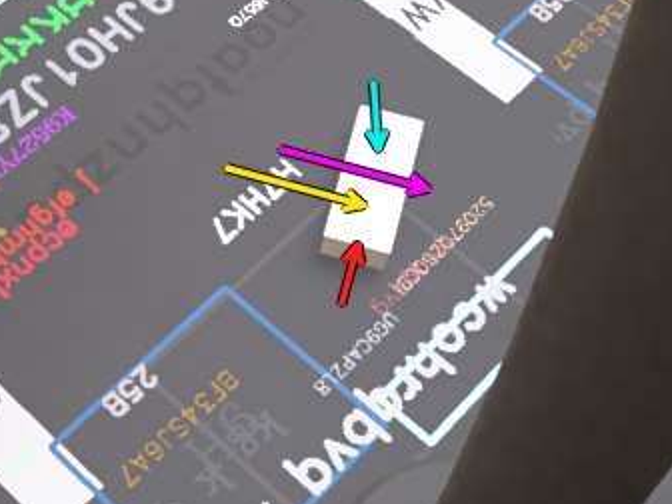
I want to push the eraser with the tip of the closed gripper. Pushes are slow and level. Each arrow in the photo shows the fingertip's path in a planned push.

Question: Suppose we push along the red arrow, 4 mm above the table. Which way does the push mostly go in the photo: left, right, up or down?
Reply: up

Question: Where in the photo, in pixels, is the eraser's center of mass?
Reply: (372, 186)

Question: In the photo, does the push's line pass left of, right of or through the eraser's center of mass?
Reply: Through it

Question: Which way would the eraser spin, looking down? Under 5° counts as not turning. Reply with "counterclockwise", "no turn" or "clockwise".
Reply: no turn
